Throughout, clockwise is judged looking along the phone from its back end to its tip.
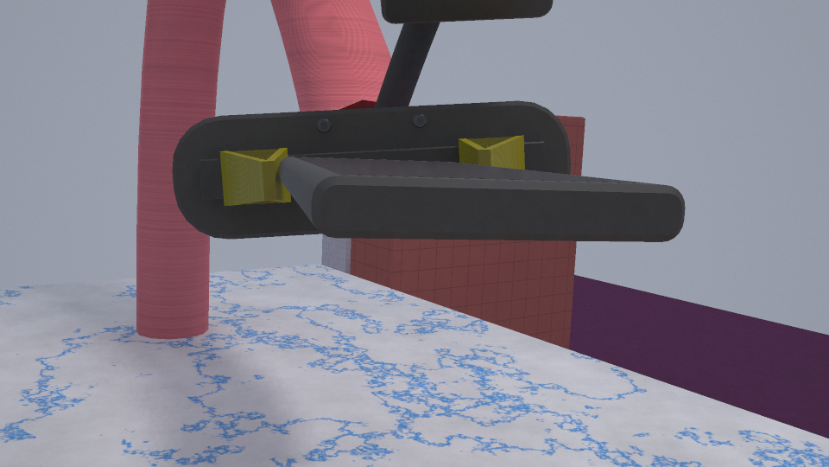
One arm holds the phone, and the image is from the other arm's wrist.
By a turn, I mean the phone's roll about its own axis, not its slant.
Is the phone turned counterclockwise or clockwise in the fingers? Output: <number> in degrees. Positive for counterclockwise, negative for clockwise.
+5
